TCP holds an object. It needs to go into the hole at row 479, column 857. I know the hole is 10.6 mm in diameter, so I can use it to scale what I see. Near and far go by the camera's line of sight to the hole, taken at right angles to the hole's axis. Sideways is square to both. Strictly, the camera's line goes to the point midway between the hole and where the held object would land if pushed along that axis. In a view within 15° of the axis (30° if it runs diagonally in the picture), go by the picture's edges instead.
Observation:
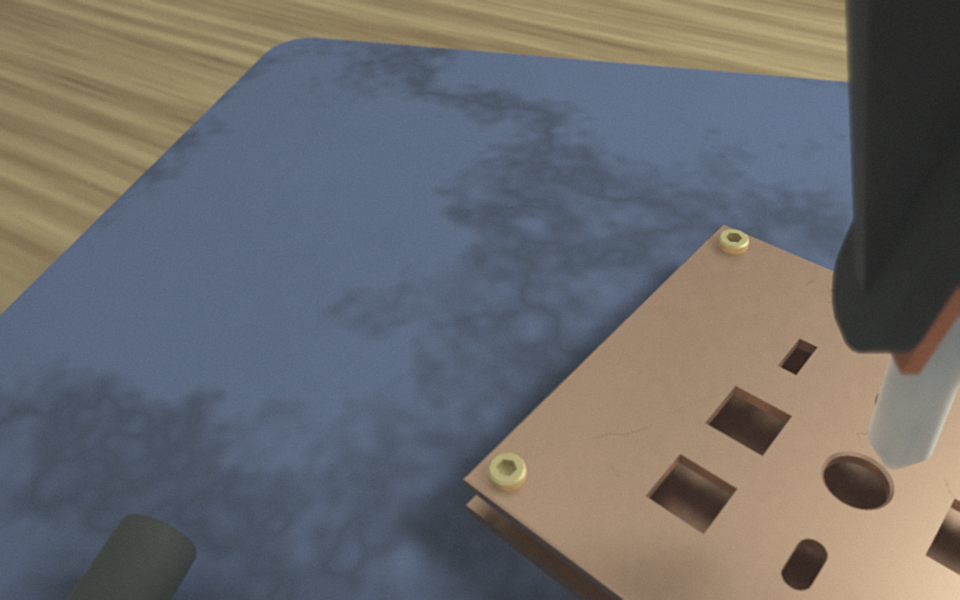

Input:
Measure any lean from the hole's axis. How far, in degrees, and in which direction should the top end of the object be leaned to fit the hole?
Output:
5.4° to the right
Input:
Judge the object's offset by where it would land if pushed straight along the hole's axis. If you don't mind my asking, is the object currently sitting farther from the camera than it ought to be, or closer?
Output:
closer
